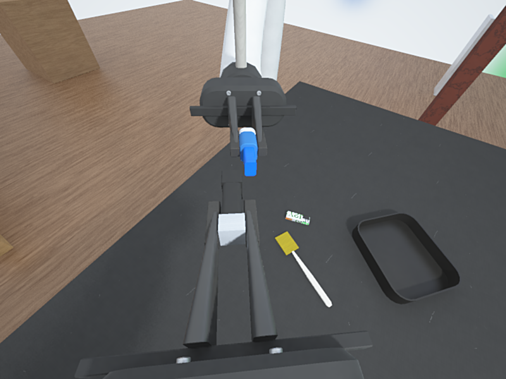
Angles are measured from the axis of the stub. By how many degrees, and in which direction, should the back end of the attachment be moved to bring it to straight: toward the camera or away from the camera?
2°, toward the camera
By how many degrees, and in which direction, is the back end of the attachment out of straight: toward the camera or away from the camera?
2°, away from the camera
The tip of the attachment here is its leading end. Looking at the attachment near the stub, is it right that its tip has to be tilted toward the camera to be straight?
No
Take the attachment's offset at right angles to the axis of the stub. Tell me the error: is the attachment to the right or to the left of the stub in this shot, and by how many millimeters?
To the left, 15.5 millimeters
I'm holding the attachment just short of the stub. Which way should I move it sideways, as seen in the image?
Right.
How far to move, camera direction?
3.5 mm toward the camera.
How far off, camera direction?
3.5 mm too far from the camera.
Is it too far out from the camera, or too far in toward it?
Too far out from the camera, 3.5 mm.
